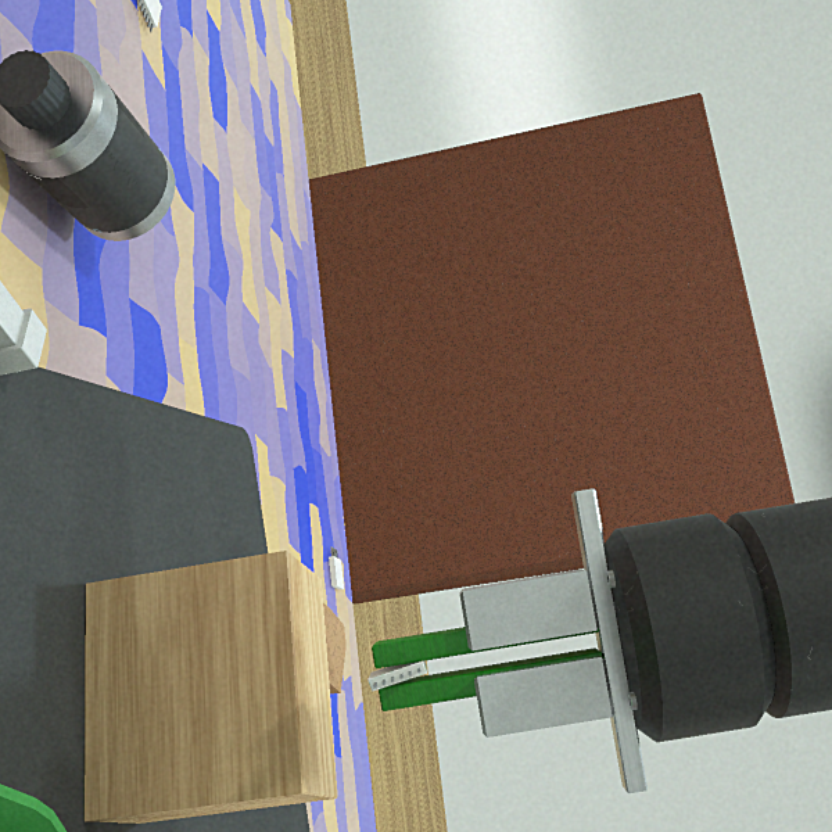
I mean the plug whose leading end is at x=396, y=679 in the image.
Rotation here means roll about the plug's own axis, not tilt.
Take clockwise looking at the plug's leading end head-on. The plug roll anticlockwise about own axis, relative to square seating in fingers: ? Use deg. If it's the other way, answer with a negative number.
9

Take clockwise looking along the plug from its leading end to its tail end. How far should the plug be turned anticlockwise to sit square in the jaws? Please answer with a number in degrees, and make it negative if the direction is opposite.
-9
